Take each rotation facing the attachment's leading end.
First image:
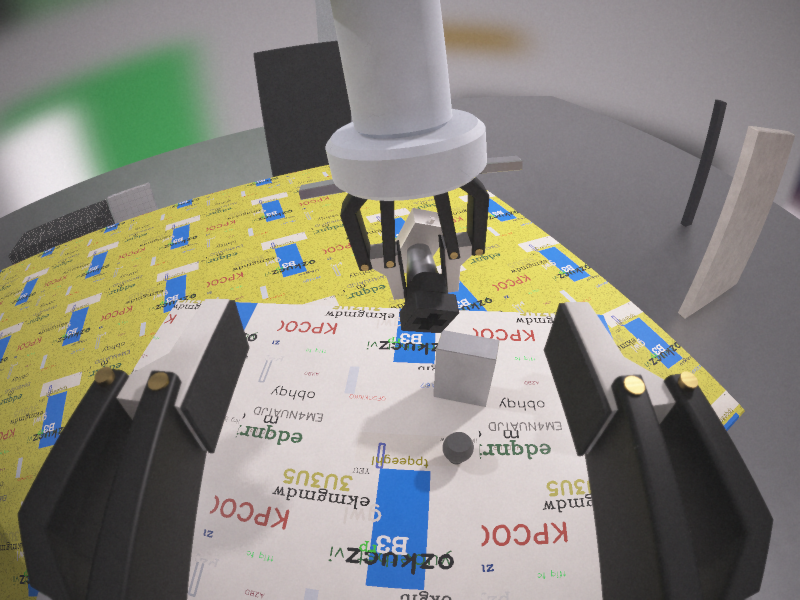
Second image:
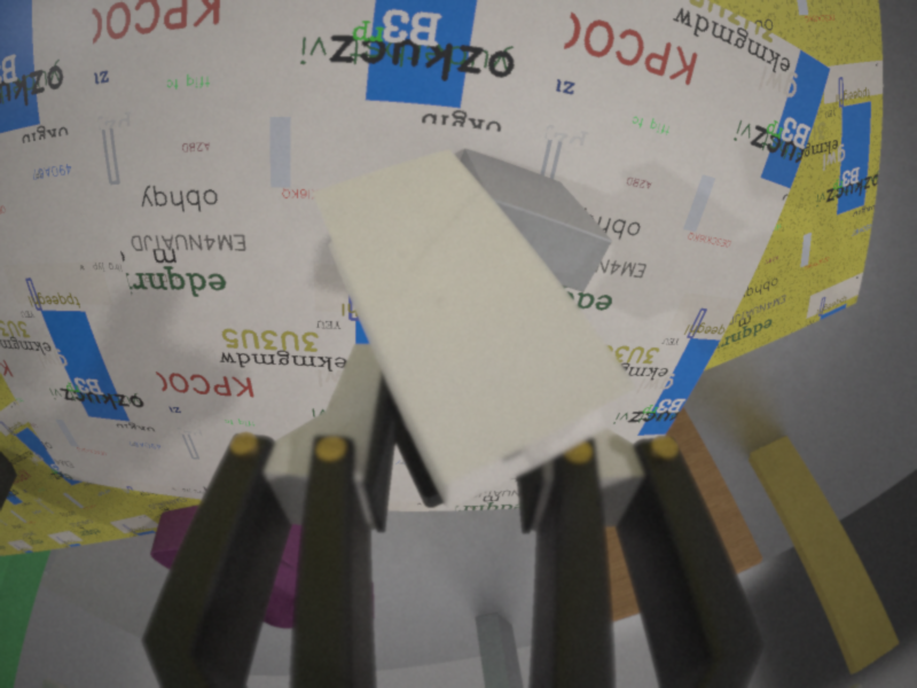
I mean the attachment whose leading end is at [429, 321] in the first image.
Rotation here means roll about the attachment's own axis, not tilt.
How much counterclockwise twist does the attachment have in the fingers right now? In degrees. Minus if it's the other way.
-26.2
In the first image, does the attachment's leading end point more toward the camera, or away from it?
Toward
